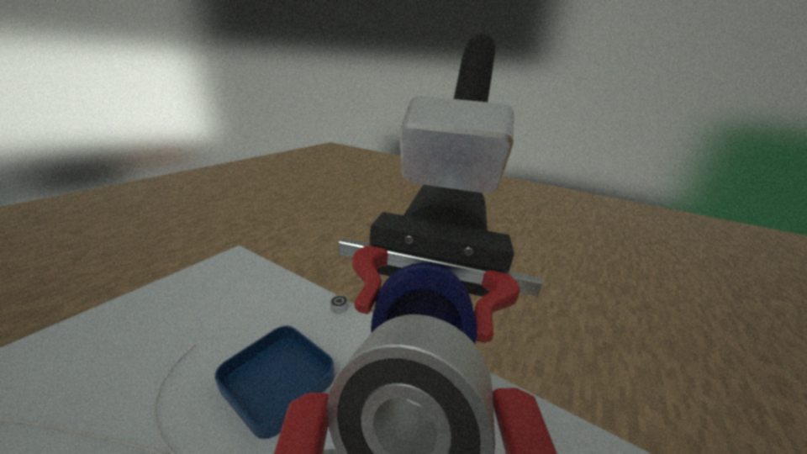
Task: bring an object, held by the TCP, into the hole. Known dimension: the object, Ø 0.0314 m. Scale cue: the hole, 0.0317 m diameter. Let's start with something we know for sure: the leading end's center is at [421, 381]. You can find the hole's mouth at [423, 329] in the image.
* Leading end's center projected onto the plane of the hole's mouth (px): [421, 306]
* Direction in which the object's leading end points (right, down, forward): [0.26, -0.08, 0.96]
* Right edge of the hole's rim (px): [462, 330]

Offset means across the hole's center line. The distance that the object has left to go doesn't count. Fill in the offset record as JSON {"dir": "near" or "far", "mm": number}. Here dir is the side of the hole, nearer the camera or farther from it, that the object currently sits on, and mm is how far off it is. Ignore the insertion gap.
{"dir": "near", "mm": 9.6}
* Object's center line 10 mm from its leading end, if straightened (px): [420, 411]

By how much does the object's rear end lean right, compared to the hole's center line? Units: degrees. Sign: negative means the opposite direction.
-11.3

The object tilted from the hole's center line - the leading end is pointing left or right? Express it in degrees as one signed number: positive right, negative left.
+11.3
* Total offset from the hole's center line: 9.6 mm
